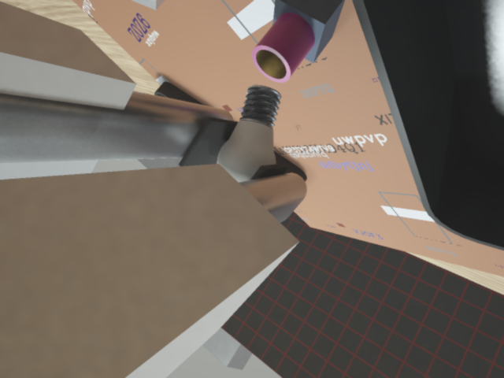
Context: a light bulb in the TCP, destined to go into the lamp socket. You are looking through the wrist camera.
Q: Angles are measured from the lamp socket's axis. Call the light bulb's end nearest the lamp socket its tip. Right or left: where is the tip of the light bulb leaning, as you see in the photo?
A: left
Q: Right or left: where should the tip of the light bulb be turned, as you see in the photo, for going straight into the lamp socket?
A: right
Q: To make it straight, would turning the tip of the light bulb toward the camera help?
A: No
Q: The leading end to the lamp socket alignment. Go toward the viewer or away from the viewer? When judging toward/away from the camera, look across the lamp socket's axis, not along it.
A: away
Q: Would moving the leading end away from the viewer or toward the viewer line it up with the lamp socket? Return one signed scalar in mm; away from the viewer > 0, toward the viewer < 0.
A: 3.4
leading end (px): (264, 91)
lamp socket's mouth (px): (270, 64)
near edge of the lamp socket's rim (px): (277, 55)
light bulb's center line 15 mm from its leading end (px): (253, 135)
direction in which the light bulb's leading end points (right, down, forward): [0.25, -0.97, 0.03]
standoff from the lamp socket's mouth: 11.4 mm
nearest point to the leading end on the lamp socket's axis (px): (252, 88)
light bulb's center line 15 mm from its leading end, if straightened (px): (239, 125)
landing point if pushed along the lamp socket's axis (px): (283, 67)
